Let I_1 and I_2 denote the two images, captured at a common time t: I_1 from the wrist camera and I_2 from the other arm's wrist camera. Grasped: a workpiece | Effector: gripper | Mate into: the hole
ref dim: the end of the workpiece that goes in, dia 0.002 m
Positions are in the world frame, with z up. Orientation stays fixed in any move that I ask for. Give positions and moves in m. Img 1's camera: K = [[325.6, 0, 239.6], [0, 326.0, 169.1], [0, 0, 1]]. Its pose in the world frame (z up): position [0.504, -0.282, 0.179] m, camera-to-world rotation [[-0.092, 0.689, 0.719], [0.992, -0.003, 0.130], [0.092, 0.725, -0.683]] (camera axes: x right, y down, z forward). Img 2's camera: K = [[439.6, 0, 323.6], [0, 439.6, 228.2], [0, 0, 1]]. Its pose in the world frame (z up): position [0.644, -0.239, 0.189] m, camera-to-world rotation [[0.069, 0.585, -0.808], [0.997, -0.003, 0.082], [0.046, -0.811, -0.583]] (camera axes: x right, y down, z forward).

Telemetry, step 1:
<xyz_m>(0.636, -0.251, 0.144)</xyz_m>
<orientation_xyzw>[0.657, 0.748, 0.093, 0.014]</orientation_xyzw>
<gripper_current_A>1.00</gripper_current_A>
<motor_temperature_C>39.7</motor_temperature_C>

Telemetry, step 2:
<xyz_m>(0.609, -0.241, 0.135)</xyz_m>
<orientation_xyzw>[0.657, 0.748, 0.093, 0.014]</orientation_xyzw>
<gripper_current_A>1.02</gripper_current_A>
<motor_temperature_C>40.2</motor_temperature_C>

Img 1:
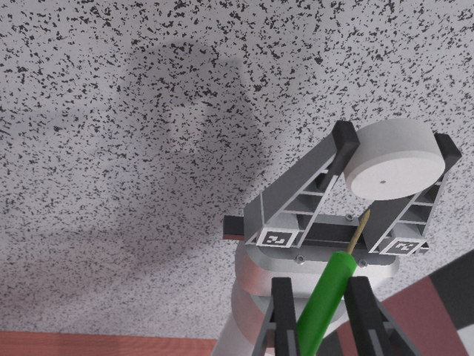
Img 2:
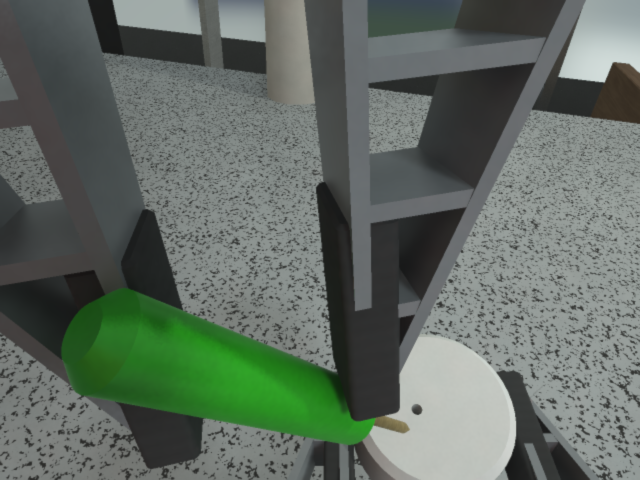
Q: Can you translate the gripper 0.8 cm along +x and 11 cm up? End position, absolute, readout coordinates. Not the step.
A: (0.617, -0.241, 0.245)

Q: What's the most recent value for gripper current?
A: 1.02 A

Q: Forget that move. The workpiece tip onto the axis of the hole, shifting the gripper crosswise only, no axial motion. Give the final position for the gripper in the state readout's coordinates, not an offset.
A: (0.603, -0.237, 0.137)

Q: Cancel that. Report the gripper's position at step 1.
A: (0.636, -0.251, 0.144)
